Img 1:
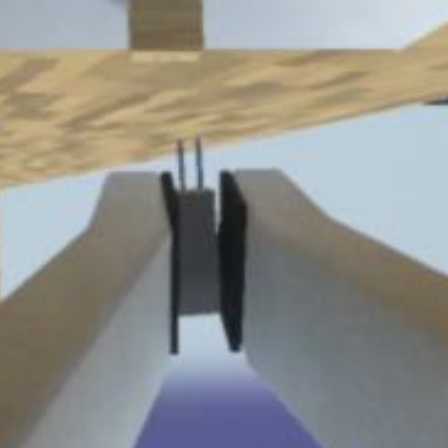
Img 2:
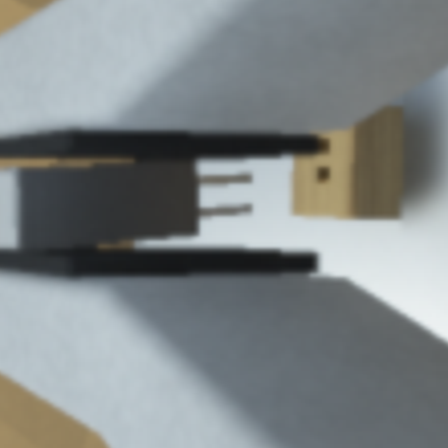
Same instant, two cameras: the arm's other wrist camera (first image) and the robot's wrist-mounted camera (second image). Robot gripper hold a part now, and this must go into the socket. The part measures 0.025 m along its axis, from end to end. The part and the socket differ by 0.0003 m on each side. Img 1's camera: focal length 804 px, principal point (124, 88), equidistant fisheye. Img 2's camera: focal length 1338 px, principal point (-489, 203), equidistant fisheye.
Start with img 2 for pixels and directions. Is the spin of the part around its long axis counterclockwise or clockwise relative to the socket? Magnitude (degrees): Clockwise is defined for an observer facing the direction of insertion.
Unclear from this view: somewhere between 20° clockwise and 13° counterclockwise. I'd look again from closer, or from another side.
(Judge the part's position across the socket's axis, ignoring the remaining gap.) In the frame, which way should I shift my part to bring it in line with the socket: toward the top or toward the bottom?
top
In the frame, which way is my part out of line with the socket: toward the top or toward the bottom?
bottom
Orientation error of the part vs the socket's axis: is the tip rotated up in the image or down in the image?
up
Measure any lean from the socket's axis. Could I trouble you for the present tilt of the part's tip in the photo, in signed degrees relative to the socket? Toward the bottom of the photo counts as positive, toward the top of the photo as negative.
-3°
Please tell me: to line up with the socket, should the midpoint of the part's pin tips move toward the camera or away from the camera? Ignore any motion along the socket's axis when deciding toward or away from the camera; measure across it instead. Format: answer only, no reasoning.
away
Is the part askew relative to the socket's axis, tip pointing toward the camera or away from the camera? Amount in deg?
toward, 8°
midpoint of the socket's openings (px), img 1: (164, 56)
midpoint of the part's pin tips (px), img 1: (188, 138)
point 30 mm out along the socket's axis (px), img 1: (169, 268)
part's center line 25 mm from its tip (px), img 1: (198, 312)
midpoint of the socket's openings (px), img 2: (322, 160)
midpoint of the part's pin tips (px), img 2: (249, 193)
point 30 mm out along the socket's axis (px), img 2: (96, 152)
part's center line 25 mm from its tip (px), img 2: (6, 209)
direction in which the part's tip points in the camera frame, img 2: [0.98, -0.05, 0.20]
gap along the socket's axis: 11.9 mm
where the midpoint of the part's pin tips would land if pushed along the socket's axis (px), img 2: (328, 194)
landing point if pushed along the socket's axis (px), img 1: (186, 55)
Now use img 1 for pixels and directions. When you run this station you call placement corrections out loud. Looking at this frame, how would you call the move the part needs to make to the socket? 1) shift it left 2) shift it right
1
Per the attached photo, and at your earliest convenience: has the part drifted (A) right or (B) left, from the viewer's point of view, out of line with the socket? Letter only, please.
A
